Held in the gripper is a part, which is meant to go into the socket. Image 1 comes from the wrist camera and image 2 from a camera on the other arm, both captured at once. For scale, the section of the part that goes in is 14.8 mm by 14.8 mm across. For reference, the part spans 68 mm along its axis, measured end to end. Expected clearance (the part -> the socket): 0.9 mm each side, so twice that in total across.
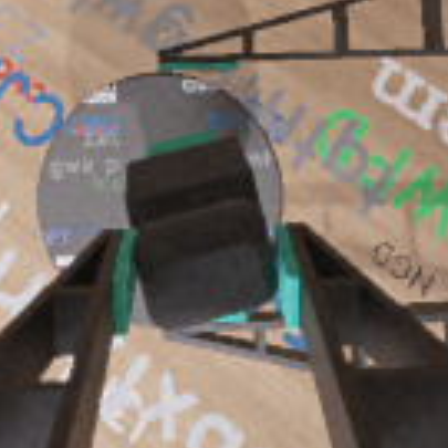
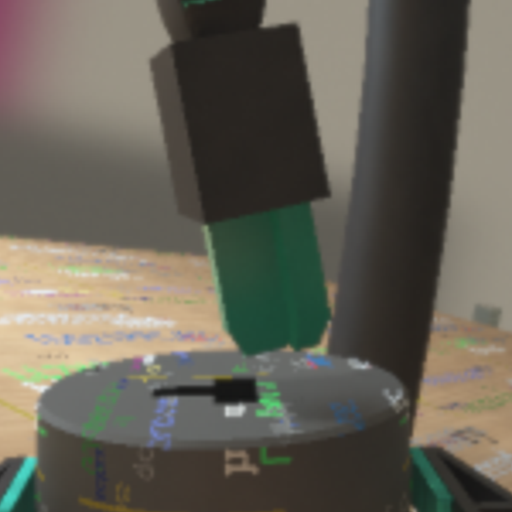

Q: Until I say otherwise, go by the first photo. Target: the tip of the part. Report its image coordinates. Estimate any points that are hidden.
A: [186, 163]
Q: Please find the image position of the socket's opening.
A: [173, 209]
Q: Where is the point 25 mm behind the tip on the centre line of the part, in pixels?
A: [193, 197]
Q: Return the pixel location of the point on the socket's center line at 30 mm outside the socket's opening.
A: [169, 232]
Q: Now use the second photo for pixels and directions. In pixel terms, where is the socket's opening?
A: [205, 390]
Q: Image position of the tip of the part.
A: [276, 347]
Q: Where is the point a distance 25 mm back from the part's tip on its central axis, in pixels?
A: [246, 188]
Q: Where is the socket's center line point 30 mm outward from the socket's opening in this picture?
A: [201, 200]
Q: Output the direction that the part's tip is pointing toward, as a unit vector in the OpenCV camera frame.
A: [0.19, 0.98, 0.02]
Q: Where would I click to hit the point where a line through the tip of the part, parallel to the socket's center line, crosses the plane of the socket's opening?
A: [277, 394]
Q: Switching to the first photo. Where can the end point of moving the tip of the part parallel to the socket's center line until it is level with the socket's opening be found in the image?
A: [187, 160]
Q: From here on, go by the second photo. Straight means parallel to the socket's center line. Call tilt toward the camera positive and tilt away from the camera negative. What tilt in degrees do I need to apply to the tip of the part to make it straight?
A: +4°
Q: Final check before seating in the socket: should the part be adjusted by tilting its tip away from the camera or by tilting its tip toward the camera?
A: It should be adjusted by tilting its tip 4° toward the camera.
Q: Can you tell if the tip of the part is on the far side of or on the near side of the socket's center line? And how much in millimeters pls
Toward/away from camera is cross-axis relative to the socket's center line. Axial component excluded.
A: Near side, 3.2 mm
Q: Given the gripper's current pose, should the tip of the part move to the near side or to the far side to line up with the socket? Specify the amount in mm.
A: Far side, 3.2 mm
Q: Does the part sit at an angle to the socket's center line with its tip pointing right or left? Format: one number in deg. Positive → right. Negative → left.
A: 10
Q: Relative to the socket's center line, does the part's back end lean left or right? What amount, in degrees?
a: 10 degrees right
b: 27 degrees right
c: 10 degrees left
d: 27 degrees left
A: c
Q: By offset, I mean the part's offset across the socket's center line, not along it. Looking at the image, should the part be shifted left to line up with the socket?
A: Yes
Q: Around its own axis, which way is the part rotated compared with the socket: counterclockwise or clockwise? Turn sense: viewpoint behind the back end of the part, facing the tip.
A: Counterclockwise
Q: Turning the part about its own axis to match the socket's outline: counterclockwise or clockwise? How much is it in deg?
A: Clockwise, 12 degrees
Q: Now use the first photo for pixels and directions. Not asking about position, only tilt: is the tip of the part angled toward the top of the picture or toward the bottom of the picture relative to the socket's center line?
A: Up
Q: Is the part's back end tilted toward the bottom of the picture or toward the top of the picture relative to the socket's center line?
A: Down
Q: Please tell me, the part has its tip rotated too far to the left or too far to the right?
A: Too far to the left.
